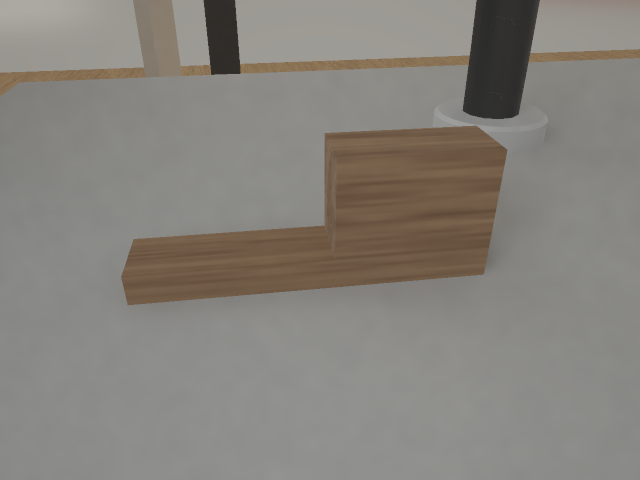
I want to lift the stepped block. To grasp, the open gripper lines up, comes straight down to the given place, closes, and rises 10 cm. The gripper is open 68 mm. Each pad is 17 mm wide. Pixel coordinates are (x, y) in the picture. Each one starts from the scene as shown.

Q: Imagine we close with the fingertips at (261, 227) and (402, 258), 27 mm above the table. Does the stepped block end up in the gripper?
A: No.

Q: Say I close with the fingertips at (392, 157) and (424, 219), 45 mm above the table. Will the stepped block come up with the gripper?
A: Yes.

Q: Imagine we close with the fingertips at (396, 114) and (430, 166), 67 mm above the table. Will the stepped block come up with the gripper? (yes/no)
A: no

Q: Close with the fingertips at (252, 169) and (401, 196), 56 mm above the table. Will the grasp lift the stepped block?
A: No.

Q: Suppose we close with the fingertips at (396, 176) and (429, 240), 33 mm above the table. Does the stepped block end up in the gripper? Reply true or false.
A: true

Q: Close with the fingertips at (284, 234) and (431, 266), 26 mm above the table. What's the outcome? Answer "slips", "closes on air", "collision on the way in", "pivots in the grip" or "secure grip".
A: slips

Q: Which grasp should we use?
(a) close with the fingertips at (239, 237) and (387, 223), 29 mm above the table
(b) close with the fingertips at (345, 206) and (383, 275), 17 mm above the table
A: (b)

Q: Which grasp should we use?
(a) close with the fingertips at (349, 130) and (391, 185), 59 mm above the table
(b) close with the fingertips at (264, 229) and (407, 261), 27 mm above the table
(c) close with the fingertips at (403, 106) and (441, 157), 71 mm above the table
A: (a)
